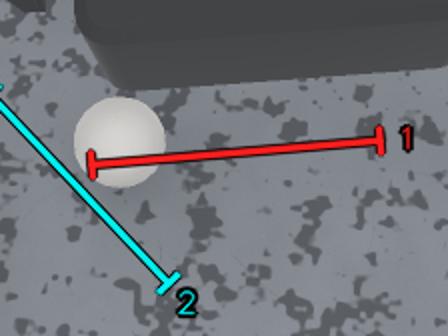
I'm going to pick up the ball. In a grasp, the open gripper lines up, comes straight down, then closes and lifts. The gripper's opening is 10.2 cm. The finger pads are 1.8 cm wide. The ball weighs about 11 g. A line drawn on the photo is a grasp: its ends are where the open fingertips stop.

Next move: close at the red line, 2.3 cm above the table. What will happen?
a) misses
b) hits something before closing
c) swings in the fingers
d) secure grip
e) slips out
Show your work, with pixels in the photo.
Open fingertips: (91, 164) and (380, 140)
Way in: a finger hits the ball at (87, 136).
Answer: b
